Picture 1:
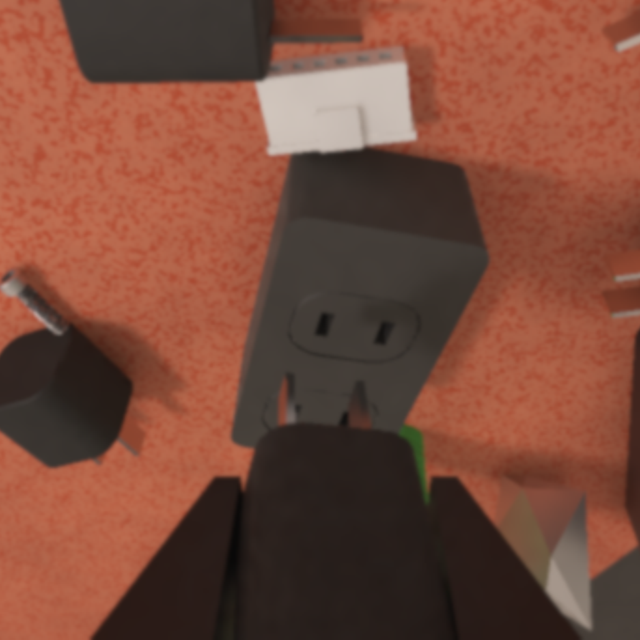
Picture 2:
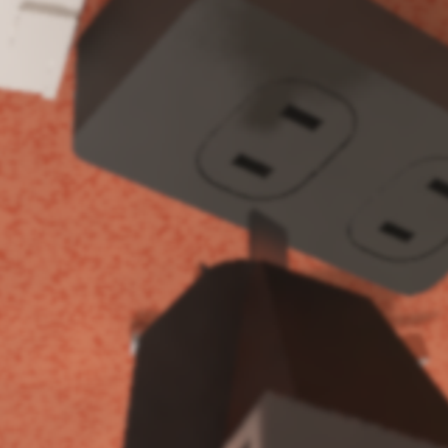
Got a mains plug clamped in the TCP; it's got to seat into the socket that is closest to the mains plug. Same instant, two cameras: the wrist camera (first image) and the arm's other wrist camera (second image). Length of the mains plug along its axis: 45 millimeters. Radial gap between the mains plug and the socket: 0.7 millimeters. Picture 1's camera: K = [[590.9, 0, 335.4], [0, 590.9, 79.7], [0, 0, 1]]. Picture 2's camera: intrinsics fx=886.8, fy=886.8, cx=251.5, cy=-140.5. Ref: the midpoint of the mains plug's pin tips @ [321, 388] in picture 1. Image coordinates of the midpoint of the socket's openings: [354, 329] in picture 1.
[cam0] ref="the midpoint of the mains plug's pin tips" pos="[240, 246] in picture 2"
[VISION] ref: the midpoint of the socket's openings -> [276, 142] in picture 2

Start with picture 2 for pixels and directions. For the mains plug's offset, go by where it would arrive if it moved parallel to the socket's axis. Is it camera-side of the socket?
No.
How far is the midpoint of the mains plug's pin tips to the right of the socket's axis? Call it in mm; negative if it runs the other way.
-8.5
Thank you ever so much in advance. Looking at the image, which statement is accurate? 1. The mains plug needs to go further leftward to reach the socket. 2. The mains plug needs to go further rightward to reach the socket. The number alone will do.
2
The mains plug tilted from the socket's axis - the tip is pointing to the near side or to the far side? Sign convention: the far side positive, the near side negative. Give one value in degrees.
10
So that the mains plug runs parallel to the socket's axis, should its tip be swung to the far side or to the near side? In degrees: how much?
Near side, 10 degrees
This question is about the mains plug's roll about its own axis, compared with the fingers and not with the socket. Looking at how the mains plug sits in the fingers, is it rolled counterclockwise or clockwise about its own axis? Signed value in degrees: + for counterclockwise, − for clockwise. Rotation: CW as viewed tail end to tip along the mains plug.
-13
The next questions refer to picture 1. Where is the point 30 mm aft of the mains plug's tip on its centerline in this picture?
[335, 580]
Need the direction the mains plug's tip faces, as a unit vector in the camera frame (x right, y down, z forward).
[-0.09, -0.35, 0.93]
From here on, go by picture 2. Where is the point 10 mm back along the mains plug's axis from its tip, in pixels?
[239, 300]
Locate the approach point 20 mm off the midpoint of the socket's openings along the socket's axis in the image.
[299, 247]
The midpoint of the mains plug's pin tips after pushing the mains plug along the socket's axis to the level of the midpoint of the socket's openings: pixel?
[227, 161]
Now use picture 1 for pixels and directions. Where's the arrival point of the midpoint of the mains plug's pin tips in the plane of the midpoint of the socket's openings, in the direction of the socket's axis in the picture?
[323, 310]
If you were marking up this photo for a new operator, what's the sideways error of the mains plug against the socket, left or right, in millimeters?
Left, 6.3 mm
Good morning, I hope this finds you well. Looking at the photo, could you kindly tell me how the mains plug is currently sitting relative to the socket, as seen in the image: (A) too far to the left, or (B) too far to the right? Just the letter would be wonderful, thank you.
A
